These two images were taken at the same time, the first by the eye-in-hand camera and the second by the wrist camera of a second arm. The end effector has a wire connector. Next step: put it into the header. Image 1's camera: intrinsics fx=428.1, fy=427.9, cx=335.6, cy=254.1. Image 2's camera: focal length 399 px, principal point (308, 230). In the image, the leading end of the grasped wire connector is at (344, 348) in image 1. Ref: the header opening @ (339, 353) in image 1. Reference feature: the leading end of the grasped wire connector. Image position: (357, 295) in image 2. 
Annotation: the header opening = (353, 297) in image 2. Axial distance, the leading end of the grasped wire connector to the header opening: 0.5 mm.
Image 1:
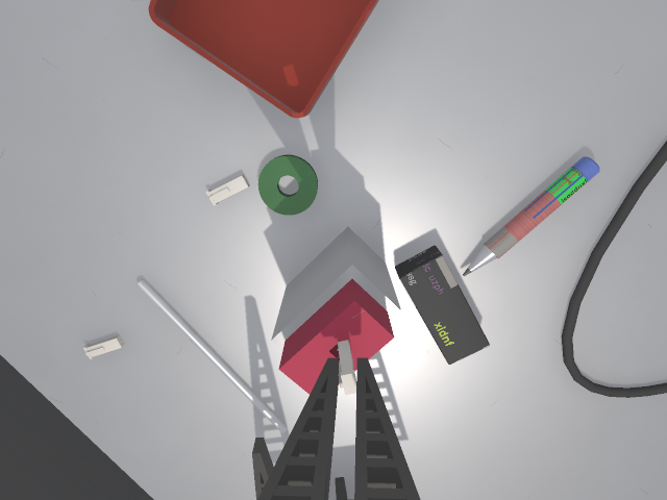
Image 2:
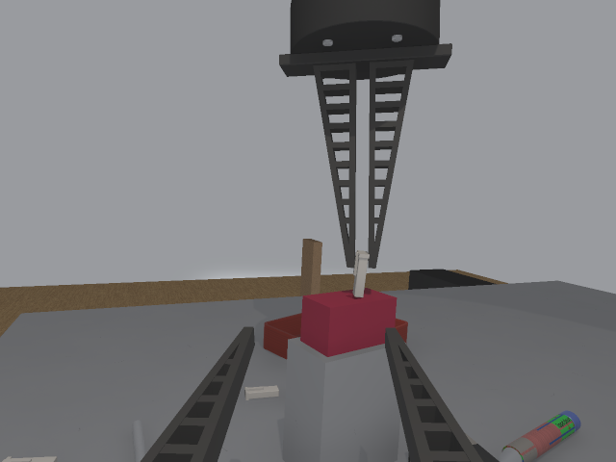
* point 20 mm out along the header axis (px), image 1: (340, 380)
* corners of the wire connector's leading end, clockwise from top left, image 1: (337, 341), (348, 339), (351, 354), (340, 356)
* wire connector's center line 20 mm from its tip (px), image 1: (348, 376)
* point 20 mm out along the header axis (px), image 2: (356, 261)
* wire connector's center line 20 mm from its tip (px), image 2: (362, 260)
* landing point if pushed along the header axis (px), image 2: (357, 296)
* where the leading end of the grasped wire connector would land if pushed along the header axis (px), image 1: (344, 347)

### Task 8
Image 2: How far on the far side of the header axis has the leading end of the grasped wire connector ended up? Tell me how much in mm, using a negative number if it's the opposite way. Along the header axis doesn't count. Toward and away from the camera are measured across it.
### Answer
+3

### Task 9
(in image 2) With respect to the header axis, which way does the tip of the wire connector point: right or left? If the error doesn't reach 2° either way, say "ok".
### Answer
left

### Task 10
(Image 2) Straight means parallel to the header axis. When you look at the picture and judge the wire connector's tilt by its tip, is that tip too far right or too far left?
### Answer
The tip is too far left.

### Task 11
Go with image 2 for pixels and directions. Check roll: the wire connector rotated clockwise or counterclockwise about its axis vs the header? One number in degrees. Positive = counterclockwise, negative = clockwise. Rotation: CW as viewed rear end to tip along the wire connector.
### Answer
-34

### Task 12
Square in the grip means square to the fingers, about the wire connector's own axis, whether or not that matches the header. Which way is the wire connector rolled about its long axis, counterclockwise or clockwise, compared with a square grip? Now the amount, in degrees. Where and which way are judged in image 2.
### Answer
counterclockwise, 9°

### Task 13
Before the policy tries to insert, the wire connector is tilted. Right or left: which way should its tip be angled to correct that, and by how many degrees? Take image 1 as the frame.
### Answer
Right, 3 degrees

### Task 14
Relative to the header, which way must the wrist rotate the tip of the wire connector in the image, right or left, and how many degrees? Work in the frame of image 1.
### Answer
Right, 3 degrees
